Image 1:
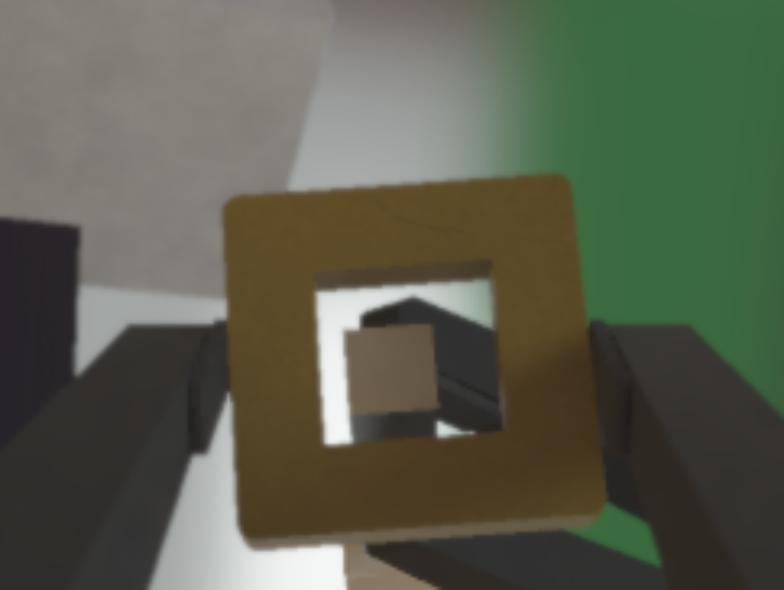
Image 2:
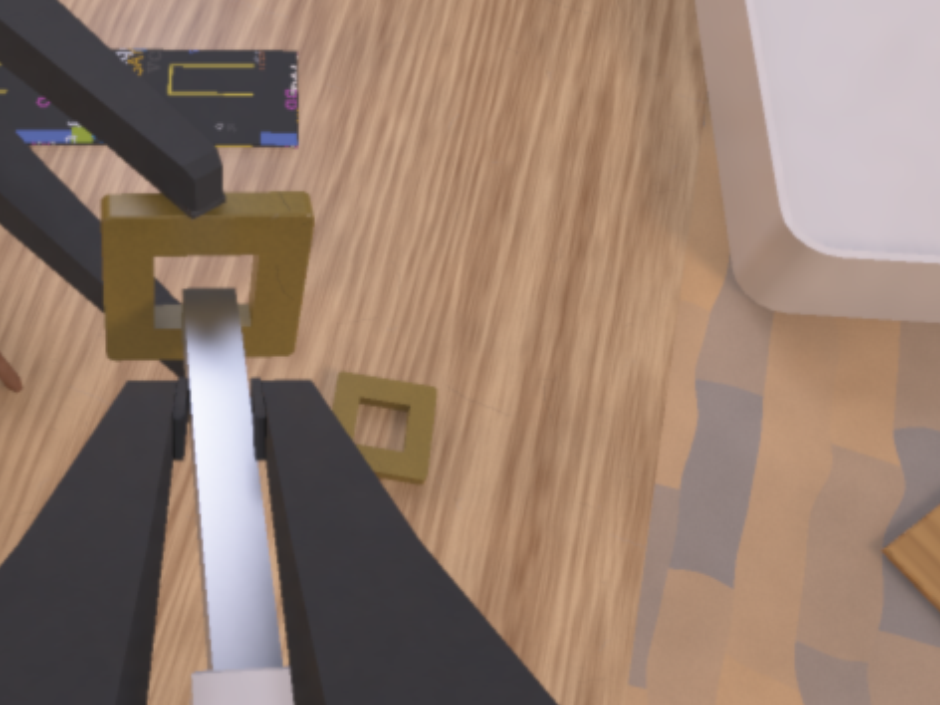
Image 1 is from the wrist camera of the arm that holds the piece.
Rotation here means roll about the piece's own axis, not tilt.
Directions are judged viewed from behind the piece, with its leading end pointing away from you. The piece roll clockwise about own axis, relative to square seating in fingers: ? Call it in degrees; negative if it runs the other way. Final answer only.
-4

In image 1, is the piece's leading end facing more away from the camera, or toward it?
Away

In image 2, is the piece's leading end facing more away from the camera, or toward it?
Toward

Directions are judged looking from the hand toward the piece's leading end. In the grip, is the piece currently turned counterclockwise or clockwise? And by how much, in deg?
4° counterclockwise

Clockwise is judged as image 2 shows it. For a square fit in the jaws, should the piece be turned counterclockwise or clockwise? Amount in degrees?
4° counterclockwise

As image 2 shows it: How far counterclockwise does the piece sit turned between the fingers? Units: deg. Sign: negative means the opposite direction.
-4
